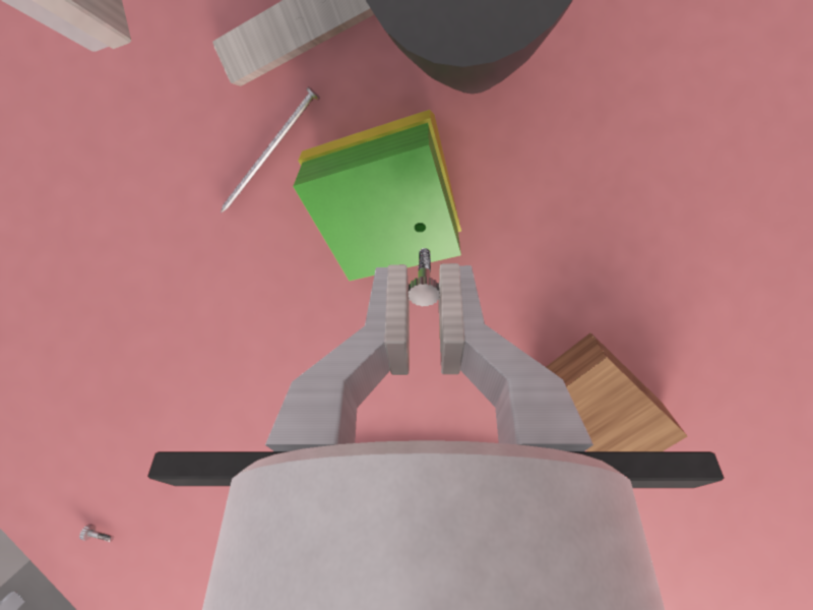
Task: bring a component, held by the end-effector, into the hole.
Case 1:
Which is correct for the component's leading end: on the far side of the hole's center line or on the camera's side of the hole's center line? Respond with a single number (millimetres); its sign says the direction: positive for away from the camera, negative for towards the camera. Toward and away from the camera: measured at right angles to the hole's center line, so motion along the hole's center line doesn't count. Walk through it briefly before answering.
Tip at (424, 252), hole at (420, 227)
Gap along the axis ≈ 17.6 mm
Pushed straight in, it lands at (424, 220)
Its miss has a component of 6.9 px towards the camera
Scale that way ≈ 2.28 px/mm
Offset = 6.9 / 2.28 = 3.0 mm
Final answer: -3.0
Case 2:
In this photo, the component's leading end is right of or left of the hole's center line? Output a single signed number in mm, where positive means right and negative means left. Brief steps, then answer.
Tip at (424, 252), hole at (420, 227)
Gap along the axis ≈ 17.6 mm
Pushed straight in, it lands at (424, 220)
Its miss has a component of 4.2 px right
Scale that way ≈ 2.76 px/mm
Offset = 4.2 / 2.76 = 1.5 mm
Final answer: 1.5
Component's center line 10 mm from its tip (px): (424, 272)
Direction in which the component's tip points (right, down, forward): [0.04, -0.73, 0.68]
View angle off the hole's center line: 36°
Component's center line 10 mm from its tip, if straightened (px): (425, 273)
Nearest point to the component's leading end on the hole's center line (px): (420, 259)
